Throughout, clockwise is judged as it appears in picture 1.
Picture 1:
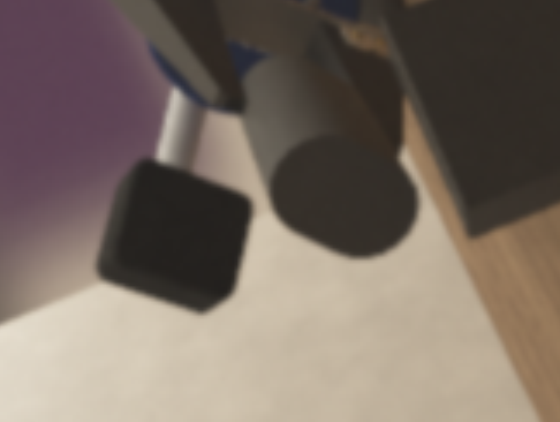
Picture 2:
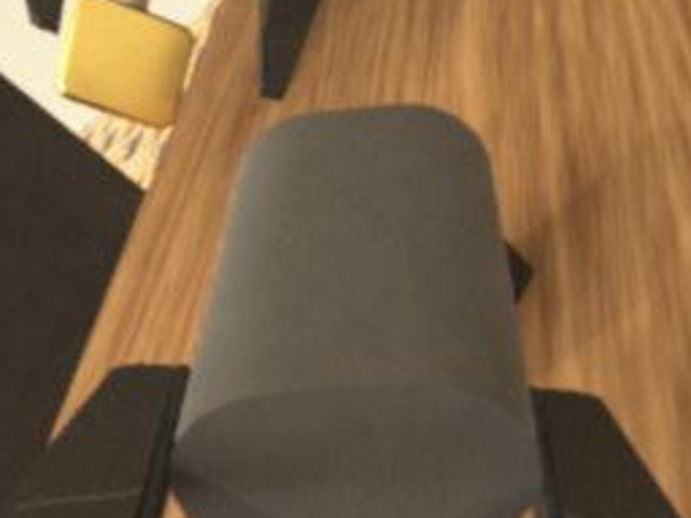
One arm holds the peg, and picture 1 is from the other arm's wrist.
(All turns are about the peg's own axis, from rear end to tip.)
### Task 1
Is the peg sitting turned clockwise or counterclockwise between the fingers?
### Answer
clockwise
